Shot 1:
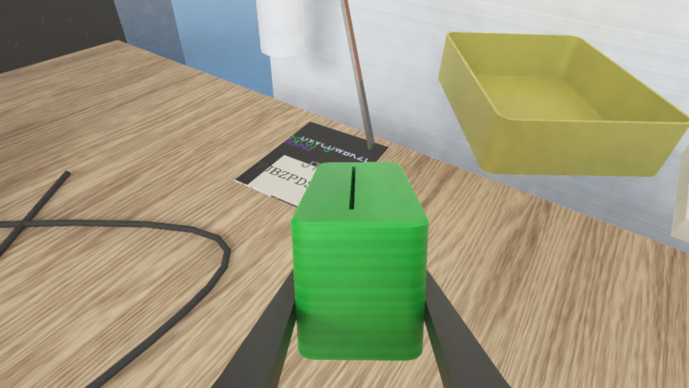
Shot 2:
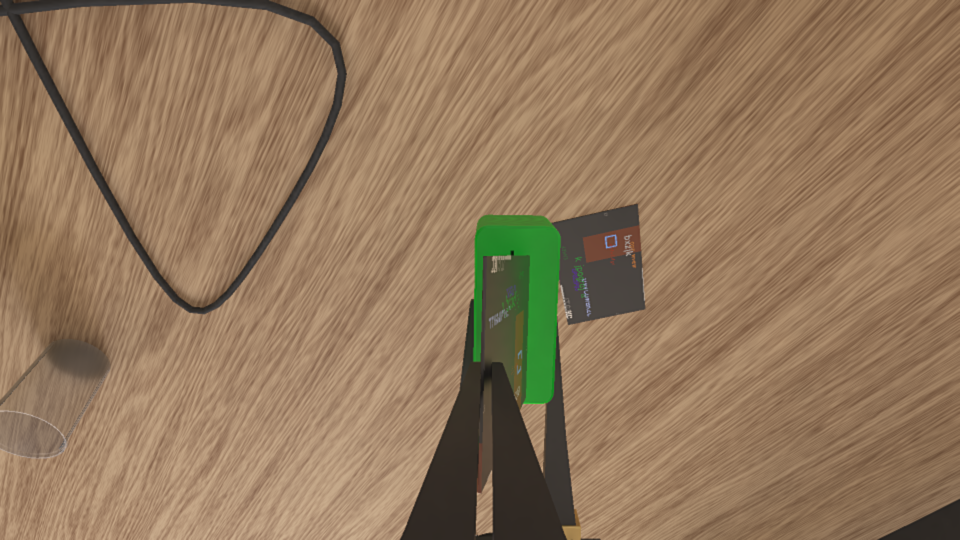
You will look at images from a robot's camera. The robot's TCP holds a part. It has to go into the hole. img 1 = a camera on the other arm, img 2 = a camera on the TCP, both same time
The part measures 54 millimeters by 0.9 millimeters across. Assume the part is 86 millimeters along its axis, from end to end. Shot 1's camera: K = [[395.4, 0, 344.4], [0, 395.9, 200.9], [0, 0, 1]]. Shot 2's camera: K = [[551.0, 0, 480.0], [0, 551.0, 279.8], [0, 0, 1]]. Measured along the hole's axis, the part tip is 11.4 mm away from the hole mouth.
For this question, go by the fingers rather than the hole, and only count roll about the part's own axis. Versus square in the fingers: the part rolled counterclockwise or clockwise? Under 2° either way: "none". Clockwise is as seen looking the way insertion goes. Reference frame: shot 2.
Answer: none

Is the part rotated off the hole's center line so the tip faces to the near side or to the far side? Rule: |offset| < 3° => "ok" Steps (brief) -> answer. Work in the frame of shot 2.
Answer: Tip at x=526, y=326
50 mm back along its center line: x=506, y=349
If it were straight, that would be at x=538, y=381
The difference has a component of 34.1 px to the near side
At about 3.24 px/mm, that's 34.1 / 3.24 = 10.5 mm
Its rear end leans asin(10.5 / 50) = 12° that way, so its tip points to the far side
So: Far side

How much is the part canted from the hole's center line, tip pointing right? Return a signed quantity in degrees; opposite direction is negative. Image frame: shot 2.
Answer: +9
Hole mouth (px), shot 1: x=352, y=183
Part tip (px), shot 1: x=370, y=147
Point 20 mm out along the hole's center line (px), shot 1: x=352, y=119
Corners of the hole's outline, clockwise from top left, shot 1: x=352, y=167, x=355, y=166, x=354, y=208, x=348, y=208
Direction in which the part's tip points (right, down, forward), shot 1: [0.19, 0.98, 0.10]
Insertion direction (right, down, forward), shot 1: [0.02, 0.96, 0.28]
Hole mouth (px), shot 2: x=510, y=318
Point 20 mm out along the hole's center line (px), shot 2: x=512, y=334
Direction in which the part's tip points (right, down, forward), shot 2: [0.20, -0.05, 0.98]
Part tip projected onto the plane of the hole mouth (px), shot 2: x=524, y=317
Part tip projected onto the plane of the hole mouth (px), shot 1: x=370, y=183

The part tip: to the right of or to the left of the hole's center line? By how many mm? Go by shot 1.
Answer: 5.7 mm right

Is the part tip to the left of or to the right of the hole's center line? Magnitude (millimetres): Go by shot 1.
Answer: 5.7 mm right

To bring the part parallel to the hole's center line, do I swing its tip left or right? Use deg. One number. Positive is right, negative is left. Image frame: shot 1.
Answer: -11

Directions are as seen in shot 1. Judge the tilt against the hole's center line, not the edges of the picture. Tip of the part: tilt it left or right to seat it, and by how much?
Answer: Left by 11°
